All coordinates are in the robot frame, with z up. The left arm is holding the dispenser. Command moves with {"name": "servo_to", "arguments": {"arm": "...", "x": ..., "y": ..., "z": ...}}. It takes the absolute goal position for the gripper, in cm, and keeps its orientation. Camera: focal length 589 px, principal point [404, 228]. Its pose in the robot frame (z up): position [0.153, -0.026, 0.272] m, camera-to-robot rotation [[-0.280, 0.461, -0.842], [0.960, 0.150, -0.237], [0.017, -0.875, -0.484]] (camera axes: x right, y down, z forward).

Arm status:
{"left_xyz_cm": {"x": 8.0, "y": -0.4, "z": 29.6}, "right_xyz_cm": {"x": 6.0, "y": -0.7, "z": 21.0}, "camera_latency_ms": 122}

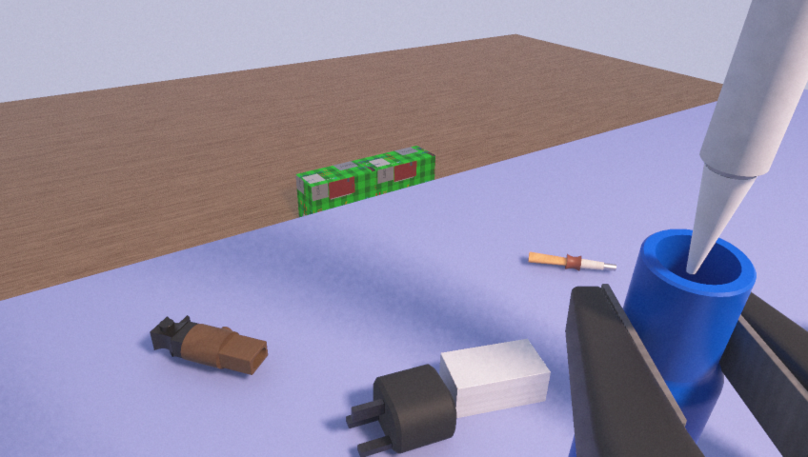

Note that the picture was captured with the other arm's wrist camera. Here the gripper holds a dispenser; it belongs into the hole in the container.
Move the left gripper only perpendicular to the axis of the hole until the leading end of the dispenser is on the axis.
{"name": "servo_to", "arguments": {"arm": "left", "x": 7.6, "y": -0.3, "z": 29.6}}
